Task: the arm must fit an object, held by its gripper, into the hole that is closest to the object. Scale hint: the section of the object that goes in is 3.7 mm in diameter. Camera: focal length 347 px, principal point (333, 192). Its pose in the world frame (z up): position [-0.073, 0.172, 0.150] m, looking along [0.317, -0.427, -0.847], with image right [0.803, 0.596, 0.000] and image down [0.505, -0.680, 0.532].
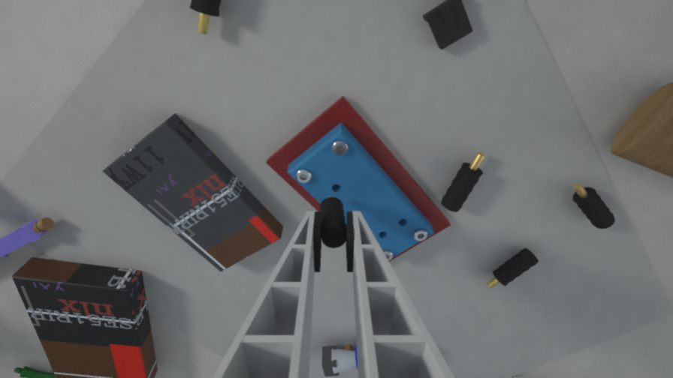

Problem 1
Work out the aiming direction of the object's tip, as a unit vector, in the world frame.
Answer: [0.01, -0.09, -1.00]

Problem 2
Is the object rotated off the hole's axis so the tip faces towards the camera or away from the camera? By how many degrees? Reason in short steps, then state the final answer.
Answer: If it were straight, the object would be seen about 33° from end-on
It's seen about 29° from end-on
Its rear end leans 33 - 29 = 4° towards the camera, so its tip points away from the camera
So: away, 4°

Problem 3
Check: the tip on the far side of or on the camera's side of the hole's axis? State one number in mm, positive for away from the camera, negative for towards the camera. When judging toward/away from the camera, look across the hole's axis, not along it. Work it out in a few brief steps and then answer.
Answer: Tip at (330, 198), hole at (336, 188)
Gap along the axis ≈ 5.7 mm
Pushed straight in, it lands at (330, 192)
Its miss has a component of 4.1 px away from the camera
Scale that way ≈ 1.83 px/mm
Offset = 4.1 / 1.83 = 2.2 mm
So: 2.2

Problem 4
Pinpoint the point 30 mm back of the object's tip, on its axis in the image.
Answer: (334, 237)

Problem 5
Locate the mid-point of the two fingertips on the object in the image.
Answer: (333, 229)

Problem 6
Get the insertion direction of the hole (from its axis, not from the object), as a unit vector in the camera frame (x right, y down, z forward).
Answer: [0.00, -0.53, 0.85]

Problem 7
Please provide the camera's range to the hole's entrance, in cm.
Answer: 16.0 cm

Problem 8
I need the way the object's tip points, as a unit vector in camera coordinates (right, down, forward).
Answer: [-0.05, -0.46, 0.88]

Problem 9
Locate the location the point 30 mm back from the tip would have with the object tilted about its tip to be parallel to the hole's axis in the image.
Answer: (330, 242)

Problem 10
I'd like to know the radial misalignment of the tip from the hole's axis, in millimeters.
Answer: 3.3 mm
